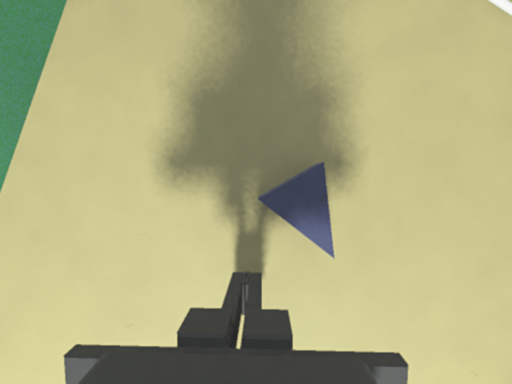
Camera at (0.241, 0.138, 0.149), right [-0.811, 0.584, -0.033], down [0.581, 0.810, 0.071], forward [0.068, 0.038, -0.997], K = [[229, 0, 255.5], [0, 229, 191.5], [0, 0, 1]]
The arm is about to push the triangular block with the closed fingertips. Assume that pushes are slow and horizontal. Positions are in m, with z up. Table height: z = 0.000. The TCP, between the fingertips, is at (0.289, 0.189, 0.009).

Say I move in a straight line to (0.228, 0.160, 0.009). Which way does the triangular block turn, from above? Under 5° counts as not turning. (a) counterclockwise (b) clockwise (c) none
b
